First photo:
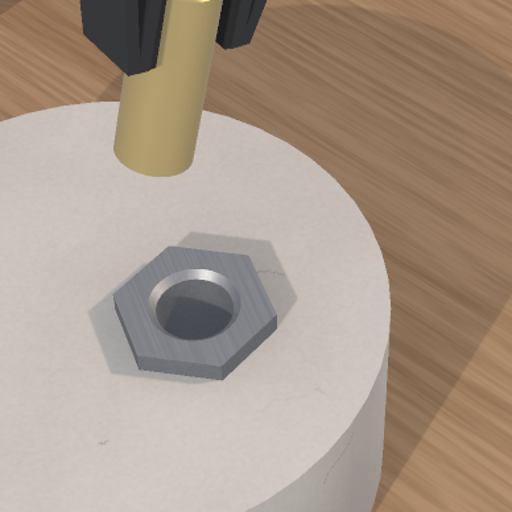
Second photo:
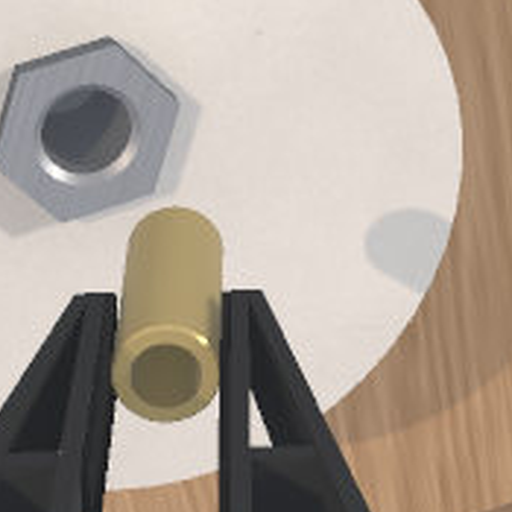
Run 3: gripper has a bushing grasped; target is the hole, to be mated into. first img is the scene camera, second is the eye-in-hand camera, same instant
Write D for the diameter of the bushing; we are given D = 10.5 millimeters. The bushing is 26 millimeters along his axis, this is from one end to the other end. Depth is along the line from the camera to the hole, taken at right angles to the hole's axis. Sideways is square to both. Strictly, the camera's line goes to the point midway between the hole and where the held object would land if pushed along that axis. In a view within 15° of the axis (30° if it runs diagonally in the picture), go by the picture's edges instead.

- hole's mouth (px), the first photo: [194, 304]
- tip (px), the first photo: [153, 152]
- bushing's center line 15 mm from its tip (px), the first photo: [169, 54]
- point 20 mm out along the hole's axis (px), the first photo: [185, 211]
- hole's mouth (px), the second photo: [88, 135]
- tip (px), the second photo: [175, 250]
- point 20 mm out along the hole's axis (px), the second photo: [119, 199]
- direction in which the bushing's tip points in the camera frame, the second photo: [-0.05, -0.28, 0.96]
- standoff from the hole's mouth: 33.2 mm
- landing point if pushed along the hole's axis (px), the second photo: [115, 136]
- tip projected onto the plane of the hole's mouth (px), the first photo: [172, 313]
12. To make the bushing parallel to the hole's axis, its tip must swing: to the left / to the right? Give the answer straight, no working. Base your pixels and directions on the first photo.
right
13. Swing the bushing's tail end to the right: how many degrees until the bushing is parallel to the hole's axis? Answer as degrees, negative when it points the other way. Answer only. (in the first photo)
-13
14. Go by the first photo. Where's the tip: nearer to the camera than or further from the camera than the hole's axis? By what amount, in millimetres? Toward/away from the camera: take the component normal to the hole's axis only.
1.2 mm nearer
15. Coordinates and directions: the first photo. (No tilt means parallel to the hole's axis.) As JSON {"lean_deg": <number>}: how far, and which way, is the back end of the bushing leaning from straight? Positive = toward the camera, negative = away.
{"lean_deg": -8}
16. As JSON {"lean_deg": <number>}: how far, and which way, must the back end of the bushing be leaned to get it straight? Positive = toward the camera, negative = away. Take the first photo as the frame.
{"lean_deg": 8}
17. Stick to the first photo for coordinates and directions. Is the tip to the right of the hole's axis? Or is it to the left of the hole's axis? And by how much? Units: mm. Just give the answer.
3.4 mm left
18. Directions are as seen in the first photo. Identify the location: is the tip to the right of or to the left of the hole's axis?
left
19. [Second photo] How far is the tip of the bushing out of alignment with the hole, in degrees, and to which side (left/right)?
14 degrees, right
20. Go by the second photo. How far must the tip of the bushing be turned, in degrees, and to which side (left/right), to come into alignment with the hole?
14 degrees, left
